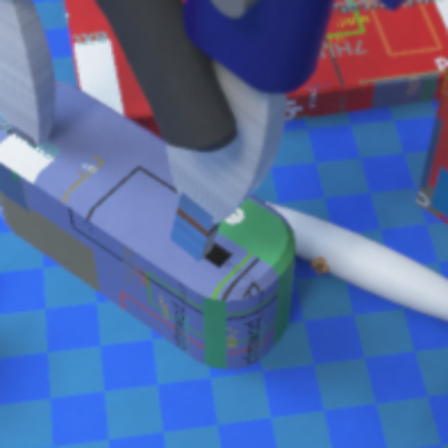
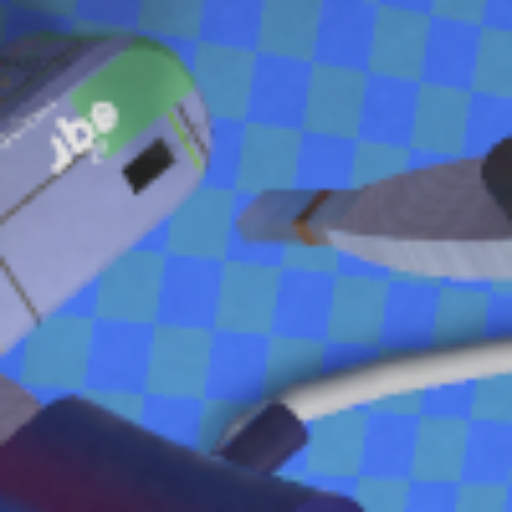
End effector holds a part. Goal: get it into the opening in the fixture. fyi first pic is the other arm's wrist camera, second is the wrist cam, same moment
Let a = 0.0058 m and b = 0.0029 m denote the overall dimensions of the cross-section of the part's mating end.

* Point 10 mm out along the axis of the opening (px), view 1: [210, 213]
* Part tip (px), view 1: [190, 244]
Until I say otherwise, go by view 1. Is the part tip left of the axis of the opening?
Yes
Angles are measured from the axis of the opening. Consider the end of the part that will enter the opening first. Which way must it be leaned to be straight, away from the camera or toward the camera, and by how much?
Toward the camera, 10°
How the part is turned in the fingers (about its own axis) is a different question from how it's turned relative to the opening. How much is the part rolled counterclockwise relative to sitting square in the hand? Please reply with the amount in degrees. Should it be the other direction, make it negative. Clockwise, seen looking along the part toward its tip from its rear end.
1
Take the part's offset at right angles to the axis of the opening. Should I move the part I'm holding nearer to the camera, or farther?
I should move it farther.
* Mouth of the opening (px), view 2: [148, 165]
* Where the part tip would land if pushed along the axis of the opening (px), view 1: [192, 288]
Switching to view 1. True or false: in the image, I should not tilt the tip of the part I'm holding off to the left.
True
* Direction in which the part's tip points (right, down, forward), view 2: [-0.62, 0.00, 0.78]
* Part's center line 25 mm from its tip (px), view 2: [438, 215]
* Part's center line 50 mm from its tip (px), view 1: [247, 46]
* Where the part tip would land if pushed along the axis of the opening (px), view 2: [194, 206]
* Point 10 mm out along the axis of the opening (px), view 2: [197, 172]
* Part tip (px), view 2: [252, 217]
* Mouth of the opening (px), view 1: [211, 251]
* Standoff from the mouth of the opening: 1.18 cm
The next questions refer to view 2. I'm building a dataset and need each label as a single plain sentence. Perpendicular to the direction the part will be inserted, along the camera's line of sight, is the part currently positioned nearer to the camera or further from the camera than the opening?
It is positioned further from the camera.
